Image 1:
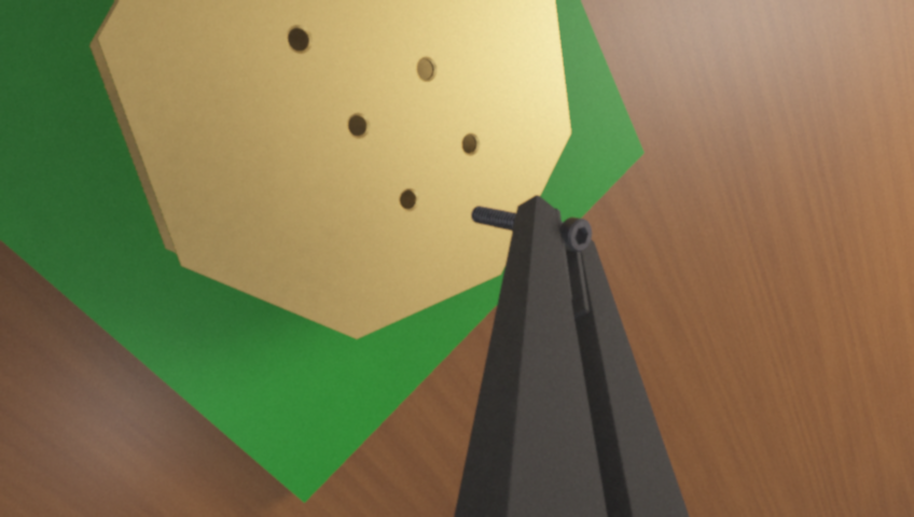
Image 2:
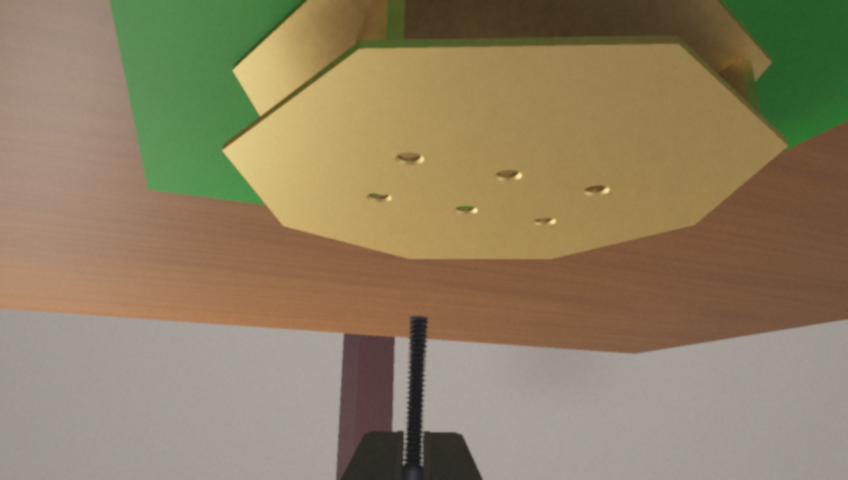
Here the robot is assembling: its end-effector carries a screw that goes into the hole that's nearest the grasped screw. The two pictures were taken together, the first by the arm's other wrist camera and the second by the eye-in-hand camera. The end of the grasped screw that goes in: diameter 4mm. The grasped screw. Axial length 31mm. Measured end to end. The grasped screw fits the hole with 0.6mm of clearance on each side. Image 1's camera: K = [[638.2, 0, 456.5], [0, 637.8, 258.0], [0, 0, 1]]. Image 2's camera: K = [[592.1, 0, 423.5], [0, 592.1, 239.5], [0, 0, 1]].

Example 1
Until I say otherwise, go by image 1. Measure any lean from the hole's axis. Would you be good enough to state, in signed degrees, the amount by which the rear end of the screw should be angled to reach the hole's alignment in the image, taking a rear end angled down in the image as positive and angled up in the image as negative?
+1.9°
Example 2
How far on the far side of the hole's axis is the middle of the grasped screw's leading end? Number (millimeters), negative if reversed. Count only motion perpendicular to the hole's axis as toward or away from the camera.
-2
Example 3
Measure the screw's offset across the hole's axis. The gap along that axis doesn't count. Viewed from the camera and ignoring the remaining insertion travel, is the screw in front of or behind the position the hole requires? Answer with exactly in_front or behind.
in_front
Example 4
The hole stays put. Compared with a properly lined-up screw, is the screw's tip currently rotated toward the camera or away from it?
The tip is rotated 2.1° toward the camera.
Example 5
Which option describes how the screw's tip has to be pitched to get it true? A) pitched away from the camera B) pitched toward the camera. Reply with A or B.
A
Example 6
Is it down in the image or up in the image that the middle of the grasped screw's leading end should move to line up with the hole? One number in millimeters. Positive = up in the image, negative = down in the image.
-1
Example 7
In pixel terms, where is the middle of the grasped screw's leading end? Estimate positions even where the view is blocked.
[477, 214]
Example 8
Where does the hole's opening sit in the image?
[409, 200]
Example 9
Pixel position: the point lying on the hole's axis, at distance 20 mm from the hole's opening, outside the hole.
[449, 210]
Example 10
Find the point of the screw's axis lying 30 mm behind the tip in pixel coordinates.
[577, 234]
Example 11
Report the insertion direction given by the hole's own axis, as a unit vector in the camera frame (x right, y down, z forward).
[-0.55, -0.21, 0.81]
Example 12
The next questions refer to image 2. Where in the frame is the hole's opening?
[409, 158]
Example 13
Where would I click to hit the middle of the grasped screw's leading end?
[418, 317]
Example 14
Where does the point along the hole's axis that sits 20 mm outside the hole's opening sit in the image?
[407, 246]
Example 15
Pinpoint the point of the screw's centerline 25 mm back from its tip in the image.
[413, 449]
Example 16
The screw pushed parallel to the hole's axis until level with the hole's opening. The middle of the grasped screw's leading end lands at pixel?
[421, 159]
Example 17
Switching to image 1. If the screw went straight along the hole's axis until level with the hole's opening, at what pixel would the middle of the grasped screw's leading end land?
[402, 194]
